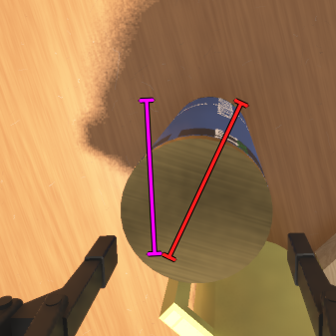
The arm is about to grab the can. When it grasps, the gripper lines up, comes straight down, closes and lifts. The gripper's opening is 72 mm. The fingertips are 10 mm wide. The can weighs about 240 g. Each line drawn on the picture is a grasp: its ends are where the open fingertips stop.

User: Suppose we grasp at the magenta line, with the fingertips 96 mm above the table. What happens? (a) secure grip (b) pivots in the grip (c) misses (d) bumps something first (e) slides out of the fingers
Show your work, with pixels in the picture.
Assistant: Open fingertips: [146, 100] and [154, 253]
Way in: clear.
The fingers overlap it by 38 mm from their tips.
They meet a corner or a slope.
That's too steep for friction to hold.
Answer: e
